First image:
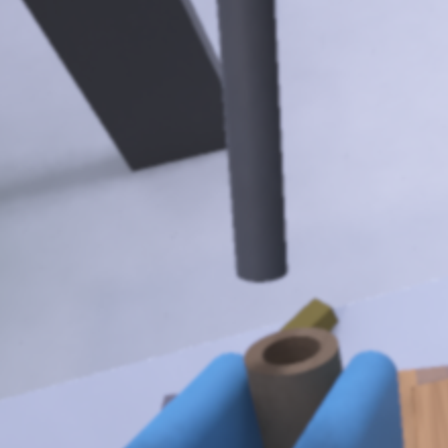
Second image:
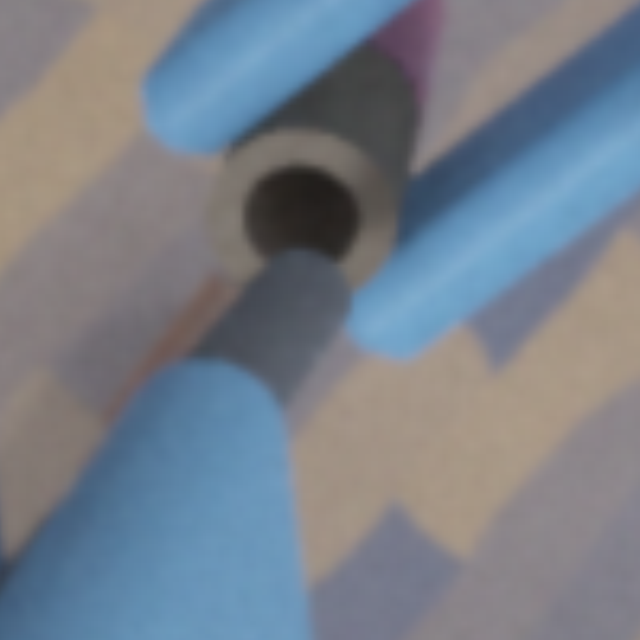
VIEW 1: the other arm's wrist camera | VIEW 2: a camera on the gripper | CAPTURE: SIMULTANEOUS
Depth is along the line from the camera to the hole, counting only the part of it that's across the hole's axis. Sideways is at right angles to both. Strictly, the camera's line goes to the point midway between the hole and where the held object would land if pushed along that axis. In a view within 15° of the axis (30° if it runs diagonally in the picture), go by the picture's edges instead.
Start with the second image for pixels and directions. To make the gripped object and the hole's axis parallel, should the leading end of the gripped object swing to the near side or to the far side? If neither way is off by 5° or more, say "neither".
neither

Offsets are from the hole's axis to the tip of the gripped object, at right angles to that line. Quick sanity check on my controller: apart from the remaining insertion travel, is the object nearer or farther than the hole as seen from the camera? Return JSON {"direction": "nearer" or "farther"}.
{"direction": "farther"}

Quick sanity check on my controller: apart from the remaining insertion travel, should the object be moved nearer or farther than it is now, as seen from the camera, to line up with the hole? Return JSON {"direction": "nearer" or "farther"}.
{"direction": "nearer"}

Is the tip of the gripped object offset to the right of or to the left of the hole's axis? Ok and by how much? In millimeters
right, 1.4 mm

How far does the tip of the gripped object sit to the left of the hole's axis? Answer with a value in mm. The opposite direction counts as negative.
-1.4

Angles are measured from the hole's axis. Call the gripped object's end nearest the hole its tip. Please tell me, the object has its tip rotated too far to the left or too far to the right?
Too far to the right.

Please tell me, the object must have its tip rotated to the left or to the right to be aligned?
To the left.
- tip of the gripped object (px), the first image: (262, 272)
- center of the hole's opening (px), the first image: (291, 350)
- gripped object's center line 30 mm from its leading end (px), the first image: (246, 10)
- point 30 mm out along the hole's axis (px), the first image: (245, 114)
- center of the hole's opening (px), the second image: (301, 219)
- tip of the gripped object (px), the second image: (301, 298)
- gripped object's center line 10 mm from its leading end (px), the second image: (260, 350)
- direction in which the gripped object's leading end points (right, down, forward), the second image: [-0.04, -0.24, 0.97]
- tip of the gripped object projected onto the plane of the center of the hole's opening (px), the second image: (321, 238)
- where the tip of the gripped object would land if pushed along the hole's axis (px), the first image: (278, 350)
